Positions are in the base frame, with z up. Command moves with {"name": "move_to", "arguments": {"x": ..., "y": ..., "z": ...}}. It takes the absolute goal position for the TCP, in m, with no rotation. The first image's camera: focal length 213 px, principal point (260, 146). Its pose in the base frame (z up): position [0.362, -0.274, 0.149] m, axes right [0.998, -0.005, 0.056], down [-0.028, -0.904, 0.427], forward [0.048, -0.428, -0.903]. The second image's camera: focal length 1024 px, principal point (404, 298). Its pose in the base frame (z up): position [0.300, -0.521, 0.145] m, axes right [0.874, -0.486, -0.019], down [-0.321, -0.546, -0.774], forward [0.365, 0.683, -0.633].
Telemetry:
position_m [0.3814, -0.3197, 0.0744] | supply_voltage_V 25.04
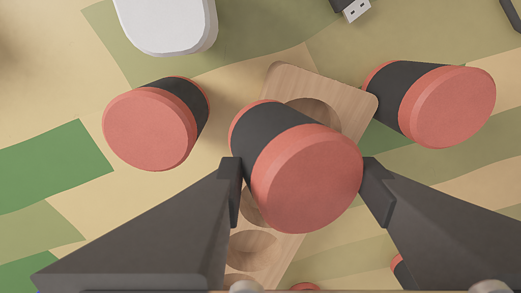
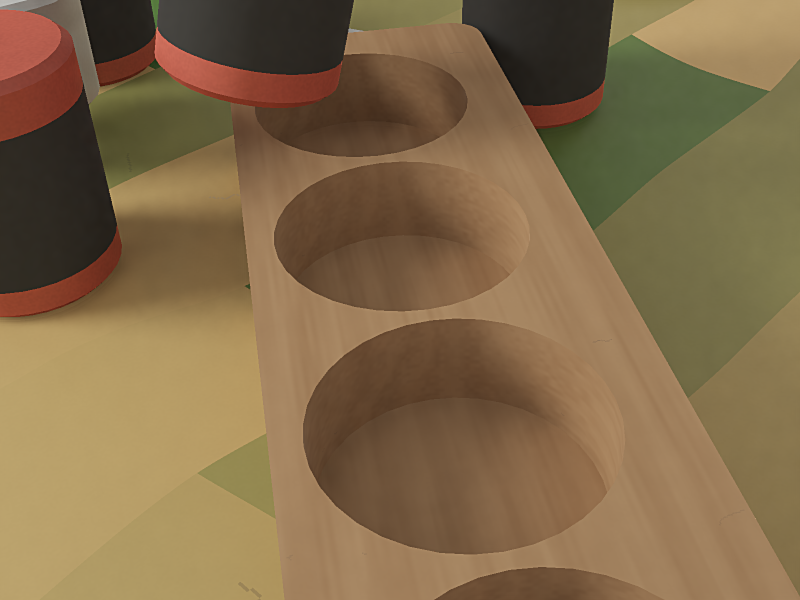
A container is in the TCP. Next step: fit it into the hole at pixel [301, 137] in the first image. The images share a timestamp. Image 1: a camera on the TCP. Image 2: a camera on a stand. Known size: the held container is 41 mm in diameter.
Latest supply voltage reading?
25.04 V
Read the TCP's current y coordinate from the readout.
-0.3197
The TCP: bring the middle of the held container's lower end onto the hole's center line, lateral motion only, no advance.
{"name": "move_to", "arguments": {"x": 0.4063, "y": -0.3265, "z": 0.0744}}
